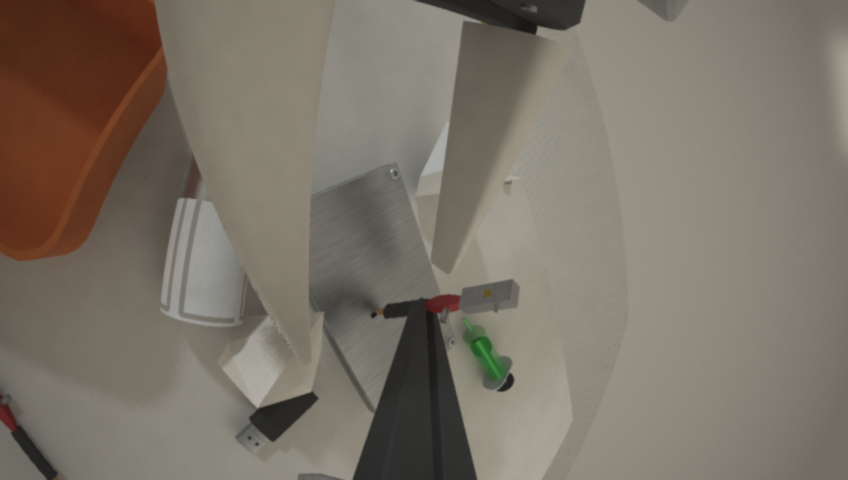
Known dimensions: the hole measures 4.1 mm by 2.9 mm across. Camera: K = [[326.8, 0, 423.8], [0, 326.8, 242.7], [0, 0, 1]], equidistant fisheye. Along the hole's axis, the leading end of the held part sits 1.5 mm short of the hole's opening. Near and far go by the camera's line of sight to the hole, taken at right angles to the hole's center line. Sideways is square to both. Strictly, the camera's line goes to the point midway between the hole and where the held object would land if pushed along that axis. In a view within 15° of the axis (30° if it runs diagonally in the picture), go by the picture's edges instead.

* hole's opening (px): (374, 315)
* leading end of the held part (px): (380, 312)
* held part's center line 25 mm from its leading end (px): (415, 307)
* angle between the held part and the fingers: 70.3 degrees
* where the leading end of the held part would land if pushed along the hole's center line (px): (378, 311)
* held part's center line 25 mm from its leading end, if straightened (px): (413, 320)
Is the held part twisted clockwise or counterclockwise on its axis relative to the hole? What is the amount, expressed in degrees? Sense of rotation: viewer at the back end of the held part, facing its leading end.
Hard to tell from this view: somewhere between 8.0 degrees clockwise and 35.0 degrees counterclockwise. A closer look or another angle would help.
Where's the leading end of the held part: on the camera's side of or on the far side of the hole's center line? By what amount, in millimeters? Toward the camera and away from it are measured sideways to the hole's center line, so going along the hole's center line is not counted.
2.1 mm to the far side
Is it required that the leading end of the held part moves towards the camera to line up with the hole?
yes
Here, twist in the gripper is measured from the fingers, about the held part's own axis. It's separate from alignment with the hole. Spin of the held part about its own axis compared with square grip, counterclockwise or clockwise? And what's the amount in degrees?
Unclear from this view: somewhere between 28.0 degrees clockwise and 14.0 degrees counterclockwise. I'd look again from closer, or from another side.
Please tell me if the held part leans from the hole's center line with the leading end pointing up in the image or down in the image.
down
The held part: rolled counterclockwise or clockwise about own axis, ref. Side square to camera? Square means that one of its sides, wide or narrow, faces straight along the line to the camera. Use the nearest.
clockwise
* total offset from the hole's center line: 3.1 mm
